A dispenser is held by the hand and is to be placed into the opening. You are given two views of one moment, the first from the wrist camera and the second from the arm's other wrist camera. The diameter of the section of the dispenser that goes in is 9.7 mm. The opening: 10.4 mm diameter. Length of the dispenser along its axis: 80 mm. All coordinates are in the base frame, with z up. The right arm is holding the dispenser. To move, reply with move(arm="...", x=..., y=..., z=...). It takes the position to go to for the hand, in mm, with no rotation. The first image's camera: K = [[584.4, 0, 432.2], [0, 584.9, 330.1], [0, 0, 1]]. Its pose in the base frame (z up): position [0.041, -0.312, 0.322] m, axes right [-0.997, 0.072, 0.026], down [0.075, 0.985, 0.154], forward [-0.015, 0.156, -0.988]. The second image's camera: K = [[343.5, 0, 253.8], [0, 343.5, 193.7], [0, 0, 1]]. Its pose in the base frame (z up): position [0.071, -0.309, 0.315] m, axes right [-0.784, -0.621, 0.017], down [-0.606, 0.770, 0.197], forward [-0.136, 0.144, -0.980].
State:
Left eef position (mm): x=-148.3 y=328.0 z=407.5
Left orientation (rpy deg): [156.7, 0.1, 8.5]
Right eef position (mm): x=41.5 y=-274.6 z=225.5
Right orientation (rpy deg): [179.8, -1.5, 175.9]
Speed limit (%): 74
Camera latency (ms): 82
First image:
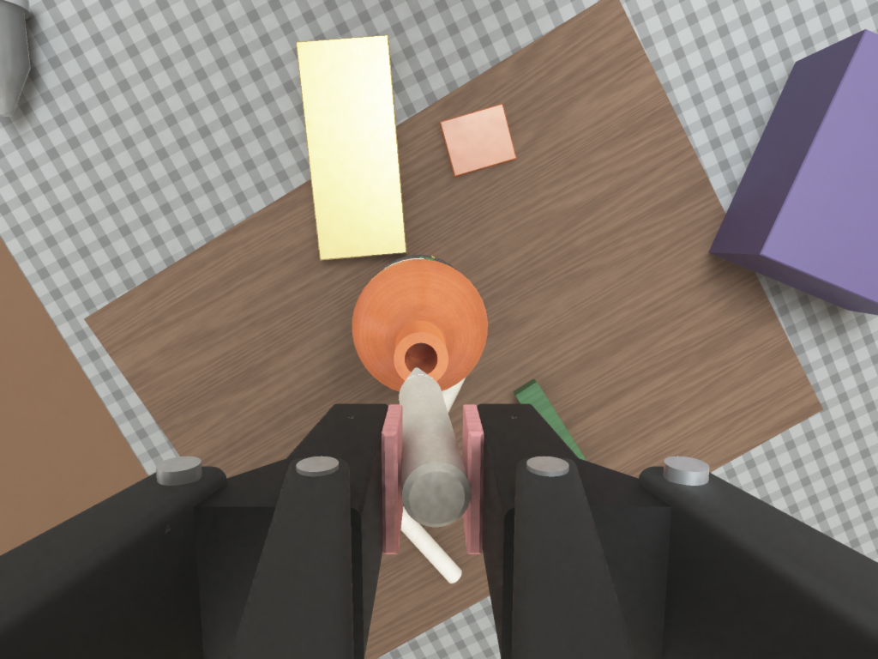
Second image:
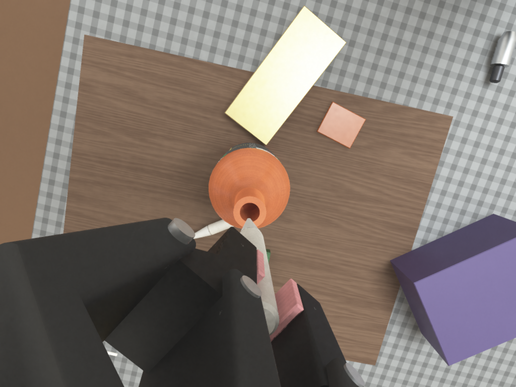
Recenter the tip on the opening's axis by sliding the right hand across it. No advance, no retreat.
move(arm="right", x=40.2, y=-273.8, z=225.5)
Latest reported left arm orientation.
[156.7, 0.1, 8.5]
